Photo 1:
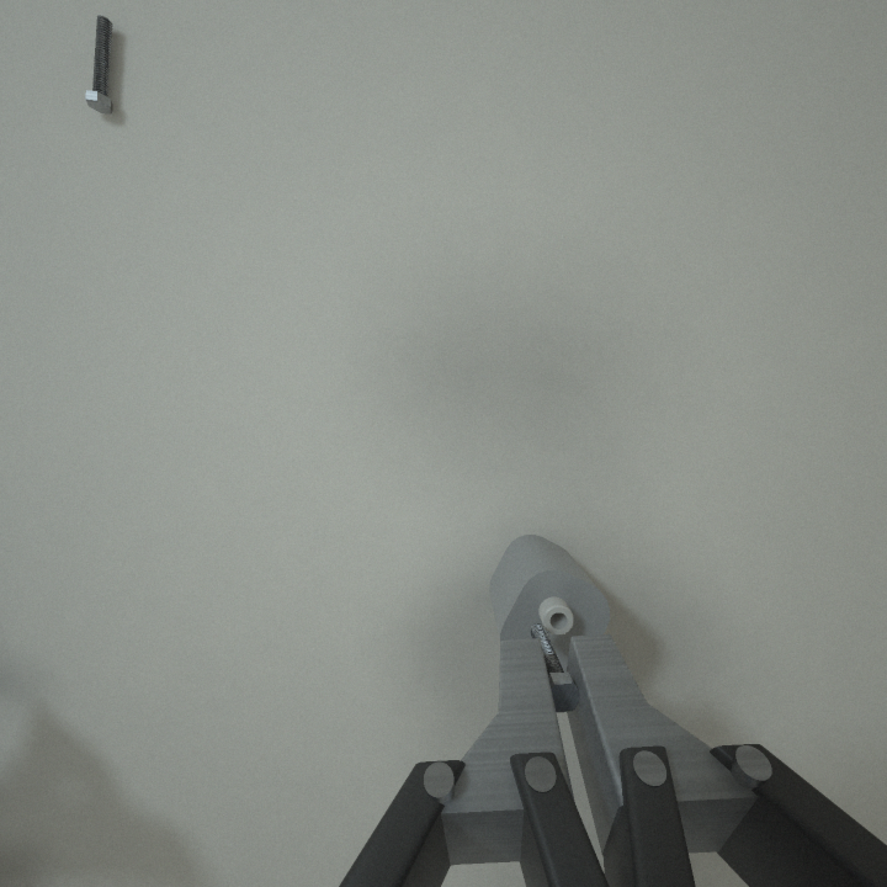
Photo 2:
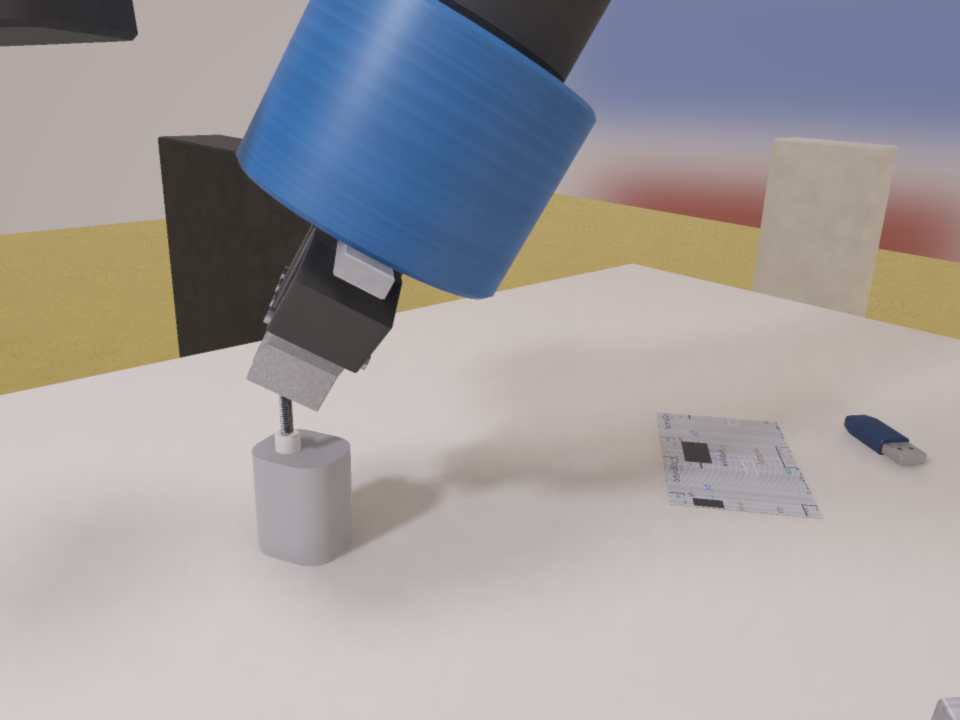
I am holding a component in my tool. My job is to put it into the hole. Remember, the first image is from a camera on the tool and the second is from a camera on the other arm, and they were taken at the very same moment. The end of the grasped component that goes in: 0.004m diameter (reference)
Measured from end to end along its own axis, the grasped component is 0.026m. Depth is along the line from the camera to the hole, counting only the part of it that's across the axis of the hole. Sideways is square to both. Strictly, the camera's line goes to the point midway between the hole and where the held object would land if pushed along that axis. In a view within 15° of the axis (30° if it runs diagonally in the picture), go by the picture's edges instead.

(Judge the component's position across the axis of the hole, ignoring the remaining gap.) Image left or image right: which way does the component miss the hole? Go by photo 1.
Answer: Image left
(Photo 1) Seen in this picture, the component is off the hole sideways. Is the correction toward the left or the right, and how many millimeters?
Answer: Toward the right, 5.7 mm
